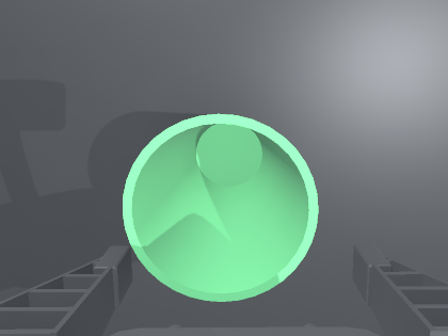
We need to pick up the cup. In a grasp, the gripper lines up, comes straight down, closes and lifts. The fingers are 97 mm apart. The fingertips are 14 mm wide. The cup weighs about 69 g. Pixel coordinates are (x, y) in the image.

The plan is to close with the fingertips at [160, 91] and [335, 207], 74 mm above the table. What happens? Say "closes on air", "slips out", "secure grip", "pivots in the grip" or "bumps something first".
secure grip
